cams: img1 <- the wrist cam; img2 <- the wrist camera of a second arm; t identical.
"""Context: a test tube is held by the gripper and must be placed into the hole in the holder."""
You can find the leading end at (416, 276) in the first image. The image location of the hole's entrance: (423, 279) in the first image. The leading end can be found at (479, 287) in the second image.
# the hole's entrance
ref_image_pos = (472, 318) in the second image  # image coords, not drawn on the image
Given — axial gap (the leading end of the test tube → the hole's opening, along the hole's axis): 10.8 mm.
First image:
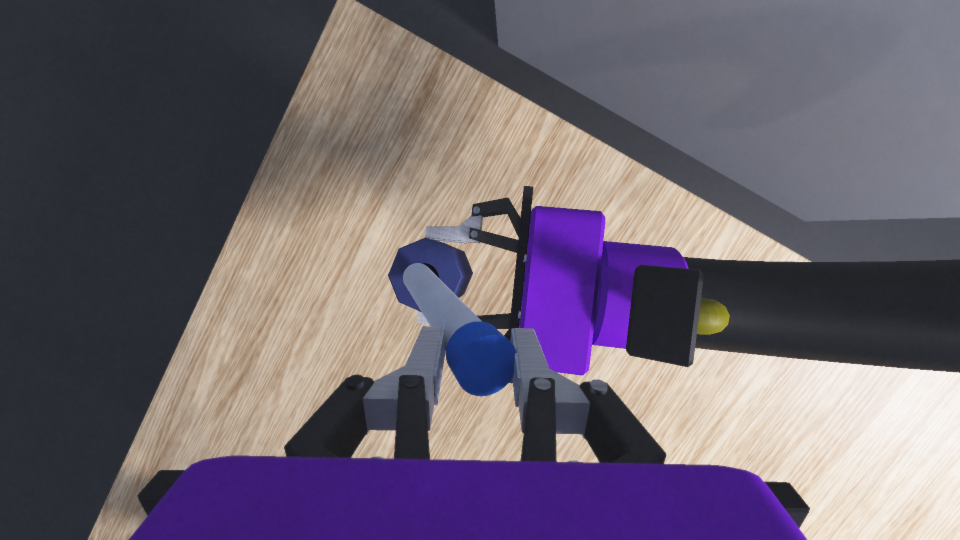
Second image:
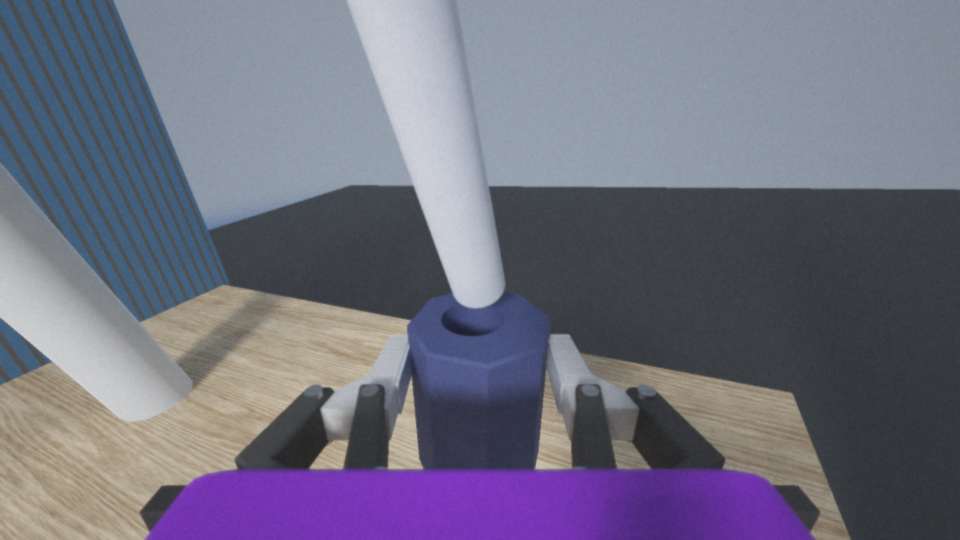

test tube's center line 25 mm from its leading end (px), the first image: (425, 287)
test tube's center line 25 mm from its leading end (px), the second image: (464, 232)
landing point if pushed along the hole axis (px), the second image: (479, 316)
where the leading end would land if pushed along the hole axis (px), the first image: (421, 275)
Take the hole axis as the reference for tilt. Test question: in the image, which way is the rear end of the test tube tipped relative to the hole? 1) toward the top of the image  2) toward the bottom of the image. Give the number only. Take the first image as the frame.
2
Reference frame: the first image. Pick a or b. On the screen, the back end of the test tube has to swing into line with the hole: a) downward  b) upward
b
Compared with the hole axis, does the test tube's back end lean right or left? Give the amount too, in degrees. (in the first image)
25° right
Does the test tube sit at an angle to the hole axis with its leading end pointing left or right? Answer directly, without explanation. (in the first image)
left
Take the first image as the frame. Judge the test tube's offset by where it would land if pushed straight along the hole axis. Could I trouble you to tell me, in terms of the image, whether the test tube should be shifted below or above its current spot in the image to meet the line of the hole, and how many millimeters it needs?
Below, 2.3 mm
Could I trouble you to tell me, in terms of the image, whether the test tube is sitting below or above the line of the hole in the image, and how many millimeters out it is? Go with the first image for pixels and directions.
Above, 2.3 mm
